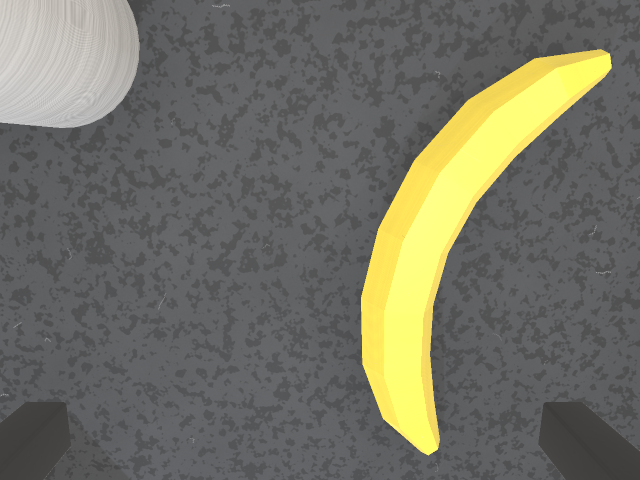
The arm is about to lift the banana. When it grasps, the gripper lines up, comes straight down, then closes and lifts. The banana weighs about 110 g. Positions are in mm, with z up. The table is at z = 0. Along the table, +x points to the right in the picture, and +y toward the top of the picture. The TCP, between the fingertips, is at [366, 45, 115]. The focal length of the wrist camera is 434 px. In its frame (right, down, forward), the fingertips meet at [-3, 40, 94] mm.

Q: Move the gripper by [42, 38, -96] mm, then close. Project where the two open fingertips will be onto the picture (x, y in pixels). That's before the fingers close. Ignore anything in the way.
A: [286, 197] and [529, 200]

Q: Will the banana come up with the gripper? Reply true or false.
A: false
